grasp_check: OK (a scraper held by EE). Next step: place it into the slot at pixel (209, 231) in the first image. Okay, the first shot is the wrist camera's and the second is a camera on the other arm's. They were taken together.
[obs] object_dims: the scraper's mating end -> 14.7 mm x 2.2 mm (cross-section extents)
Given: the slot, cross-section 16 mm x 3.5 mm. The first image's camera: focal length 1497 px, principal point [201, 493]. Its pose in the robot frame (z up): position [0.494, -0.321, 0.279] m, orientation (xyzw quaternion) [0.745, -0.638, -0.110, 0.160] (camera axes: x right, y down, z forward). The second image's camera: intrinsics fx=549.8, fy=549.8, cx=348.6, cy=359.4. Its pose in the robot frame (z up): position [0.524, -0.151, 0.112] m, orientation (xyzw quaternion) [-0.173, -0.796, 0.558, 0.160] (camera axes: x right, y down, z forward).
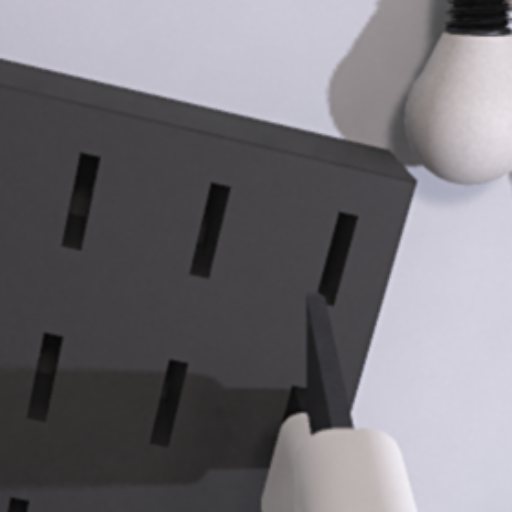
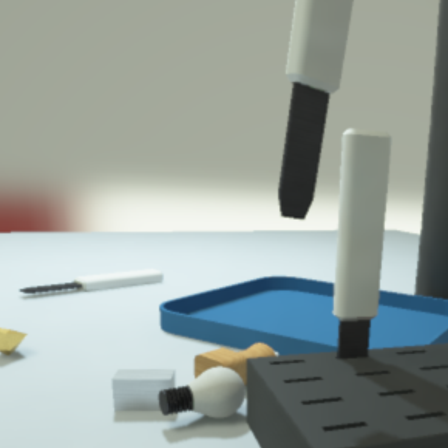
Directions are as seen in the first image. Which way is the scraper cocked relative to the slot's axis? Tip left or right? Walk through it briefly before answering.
Tip at [310, 327]
30 mm back along its center line: [331, 434]
If it were straight, that would be at [339, 403]
The difference has a component of 7.3 px left
At about 9.02 px/mm, that's 7.3 / 9.02 = 0.8 mm
Its rear end leans asin(0.8 / 30) = 2° that way, so its tip points right
Answer: right
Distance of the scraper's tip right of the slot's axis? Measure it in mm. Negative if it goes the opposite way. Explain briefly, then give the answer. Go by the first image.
Tip at [310, 327], slot at [209, 231]
Gap along the axis ≈ 62.1 mm
Pushed straight in, it lands at [270, 224]
Its miss has a component of 60.4 px right
Scale that way ≈ 5.99 px/mm
Offset = 60.4 / 5.99 = 10.1 mm
Answer: 10.1
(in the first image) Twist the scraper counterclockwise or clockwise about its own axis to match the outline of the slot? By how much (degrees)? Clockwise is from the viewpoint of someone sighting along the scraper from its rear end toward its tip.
clockwise, 15°
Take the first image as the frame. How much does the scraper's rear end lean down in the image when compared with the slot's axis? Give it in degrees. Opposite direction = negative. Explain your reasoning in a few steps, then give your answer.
Tip at [310, 327]
30 mm back along its center line: [331, 434]
If it were straight, that would be at [339, 403]
The difference has a component of 32.2 px down in the image
At about 8.56 px/mm, that's 32.2 / 8.56 = 3.8 mm
Its rear end leans asin(3.8 / 30) = 7° that way, so its tip points up in the image
Answer: 7
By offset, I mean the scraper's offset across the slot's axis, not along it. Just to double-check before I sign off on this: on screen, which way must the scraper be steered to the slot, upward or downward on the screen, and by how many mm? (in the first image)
Downward, 1.0 mm
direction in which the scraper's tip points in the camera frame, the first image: [-0.01, -0.49, 0.87]
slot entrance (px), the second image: [303, 379]
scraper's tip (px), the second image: [292, 218]
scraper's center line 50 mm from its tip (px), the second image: [313, 75]
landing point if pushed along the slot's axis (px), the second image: [288, 372]
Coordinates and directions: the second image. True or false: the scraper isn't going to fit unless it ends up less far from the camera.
True
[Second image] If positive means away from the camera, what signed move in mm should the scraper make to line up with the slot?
-8.1 mm
